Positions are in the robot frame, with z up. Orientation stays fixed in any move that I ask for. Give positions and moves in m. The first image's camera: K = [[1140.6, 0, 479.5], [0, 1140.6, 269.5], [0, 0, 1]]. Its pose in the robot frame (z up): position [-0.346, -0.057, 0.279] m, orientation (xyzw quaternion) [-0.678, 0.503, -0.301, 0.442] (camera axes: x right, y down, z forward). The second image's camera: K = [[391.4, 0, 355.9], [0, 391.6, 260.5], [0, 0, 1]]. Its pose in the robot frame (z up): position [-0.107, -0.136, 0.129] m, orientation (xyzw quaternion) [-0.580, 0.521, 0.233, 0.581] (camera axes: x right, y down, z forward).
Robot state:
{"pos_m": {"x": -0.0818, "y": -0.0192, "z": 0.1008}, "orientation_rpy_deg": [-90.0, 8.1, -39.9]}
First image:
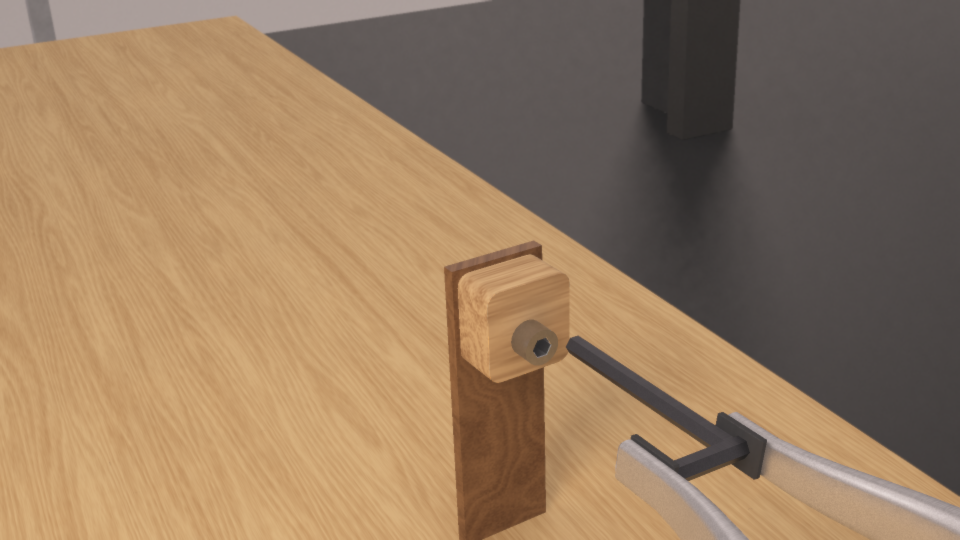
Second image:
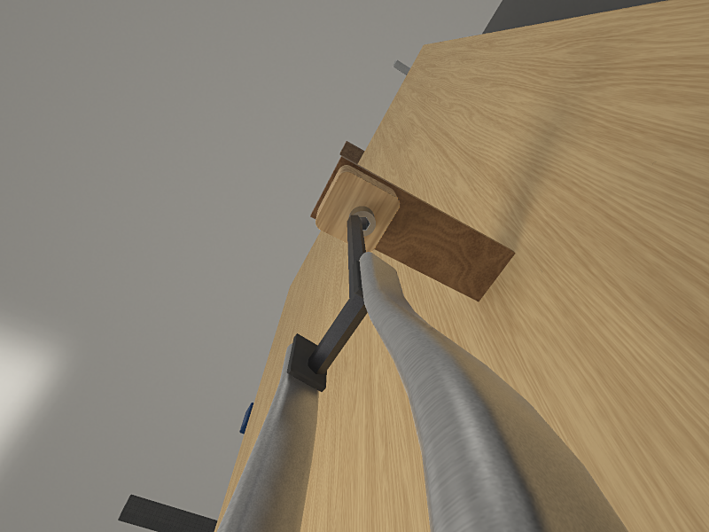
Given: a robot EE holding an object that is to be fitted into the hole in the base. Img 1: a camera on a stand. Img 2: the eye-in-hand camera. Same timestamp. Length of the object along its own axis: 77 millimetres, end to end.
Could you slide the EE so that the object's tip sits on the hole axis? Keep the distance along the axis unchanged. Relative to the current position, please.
{"x": -0.0022, "y": 0.0019, "z": -0.0065}
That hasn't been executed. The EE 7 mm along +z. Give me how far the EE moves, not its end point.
{"x": 0.0000, "y": 0.0000, "z": 0.0070}
